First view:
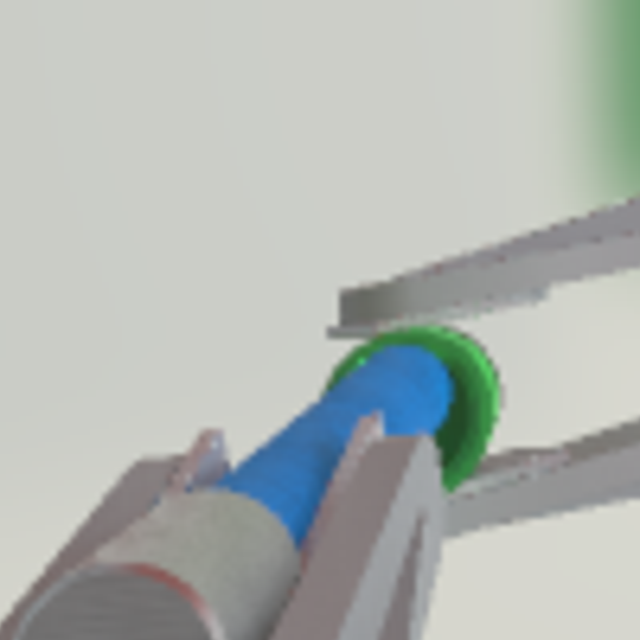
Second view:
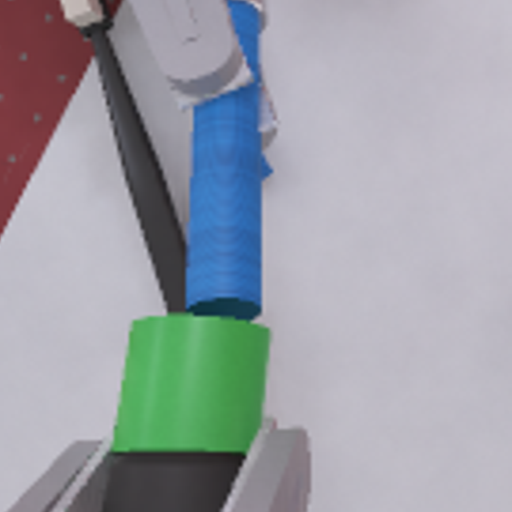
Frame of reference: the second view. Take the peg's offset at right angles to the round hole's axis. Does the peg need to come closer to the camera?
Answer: No.
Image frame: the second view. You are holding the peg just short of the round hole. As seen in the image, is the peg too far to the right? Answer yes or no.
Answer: Yes
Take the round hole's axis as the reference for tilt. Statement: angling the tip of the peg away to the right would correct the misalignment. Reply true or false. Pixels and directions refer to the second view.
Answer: false
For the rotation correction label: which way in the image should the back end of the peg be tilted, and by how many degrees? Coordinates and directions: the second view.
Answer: Right, 5.0°
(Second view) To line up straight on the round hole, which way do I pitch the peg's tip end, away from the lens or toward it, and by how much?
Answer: Away from the lens, 11.4°
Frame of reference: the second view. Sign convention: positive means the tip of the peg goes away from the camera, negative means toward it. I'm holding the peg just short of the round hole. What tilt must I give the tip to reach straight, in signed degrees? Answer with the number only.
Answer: 11.4
